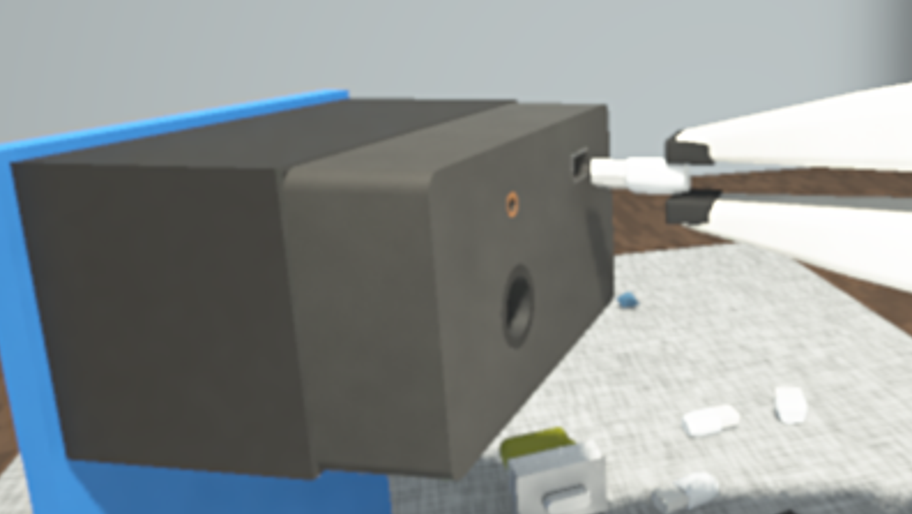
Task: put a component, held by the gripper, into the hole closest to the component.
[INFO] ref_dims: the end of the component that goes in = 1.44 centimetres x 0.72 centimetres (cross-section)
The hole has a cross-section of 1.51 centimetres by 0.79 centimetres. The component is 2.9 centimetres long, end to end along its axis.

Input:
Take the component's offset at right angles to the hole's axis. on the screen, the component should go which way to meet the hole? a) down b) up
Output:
b

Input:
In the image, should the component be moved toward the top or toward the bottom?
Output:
Top
